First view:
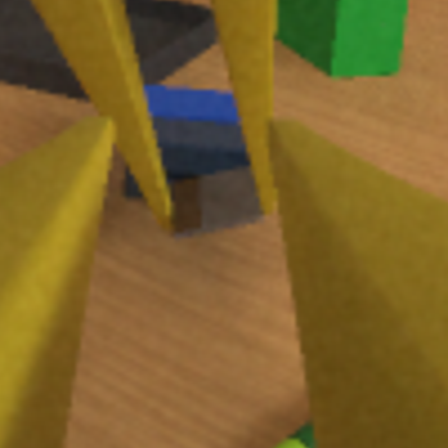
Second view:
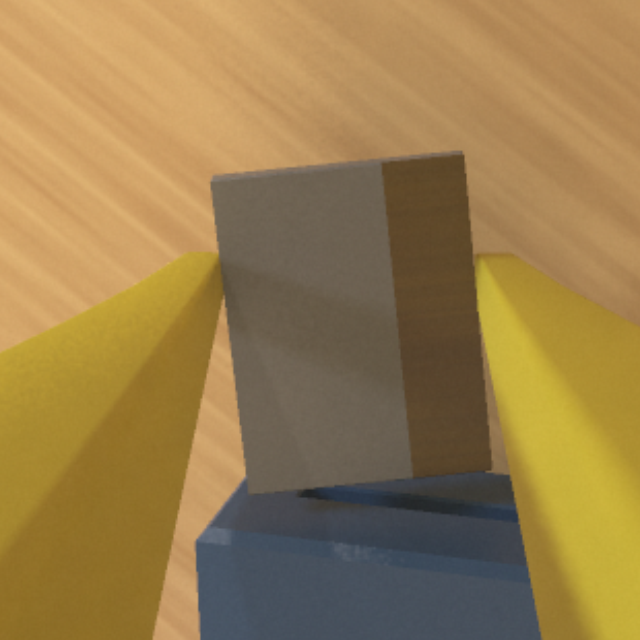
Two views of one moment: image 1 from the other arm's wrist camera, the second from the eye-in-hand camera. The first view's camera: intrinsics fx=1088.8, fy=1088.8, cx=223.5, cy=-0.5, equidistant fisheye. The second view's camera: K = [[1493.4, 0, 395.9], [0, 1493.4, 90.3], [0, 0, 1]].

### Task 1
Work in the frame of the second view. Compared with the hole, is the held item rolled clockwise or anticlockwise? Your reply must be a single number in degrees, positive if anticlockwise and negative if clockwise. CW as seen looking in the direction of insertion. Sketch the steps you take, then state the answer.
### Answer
Across its leading end, its midline runs from (249, 491) to (491, 466)
Matched to the hole, that would run from (256, 475) to (489, 482)
So it's rolled about 17° anticlockwise
So: 17

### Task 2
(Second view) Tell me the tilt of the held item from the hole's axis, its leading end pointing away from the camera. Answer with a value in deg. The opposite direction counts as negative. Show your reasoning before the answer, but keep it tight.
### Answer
Leading end at (370, 479)
30 mm back along its center line: (339, 185)
If it were straight, that would be at (364, 186)
The difference has a component of 2.7 px further from the camera
At about 2.96 px/mm, that's 2.7 / 2.96 = 0.9 mm
Its rear end leans asin(0.9 / 30) = 2° that way, so its leading end points nearer to the camera
So: -2

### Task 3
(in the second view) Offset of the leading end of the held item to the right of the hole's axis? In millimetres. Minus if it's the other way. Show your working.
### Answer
Leading end at (370, 479), hole at (419, 502)
Gap along the axis ≈ 3.3 mm
Pushed straight in, it lands at (371, 509)
Its miss has a component of 47.7 px to the left
Scale that way ≈ 10.06 px/mm
Offset = 47.7 / 10.06 = 4.7 mm
So: -4.7
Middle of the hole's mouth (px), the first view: (198, 178)
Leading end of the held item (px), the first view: (213, 177)
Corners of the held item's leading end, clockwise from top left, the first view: (171, 182), (253, 165), (254, 171), (173, 188)
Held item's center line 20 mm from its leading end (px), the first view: (216, 207)
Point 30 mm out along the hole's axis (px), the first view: (192, 224)
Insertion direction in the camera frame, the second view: [0.02, 0.98, 0.22]
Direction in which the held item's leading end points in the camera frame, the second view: [0.10, 0.98, 0.19]
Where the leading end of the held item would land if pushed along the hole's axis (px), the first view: (213, 172)

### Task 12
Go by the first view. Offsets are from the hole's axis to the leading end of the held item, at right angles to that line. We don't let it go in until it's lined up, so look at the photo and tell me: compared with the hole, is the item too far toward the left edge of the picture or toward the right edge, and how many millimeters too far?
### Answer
Toward the right edge, 4.2 mm

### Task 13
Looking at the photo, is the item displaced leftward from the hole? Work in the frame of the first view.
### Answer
No
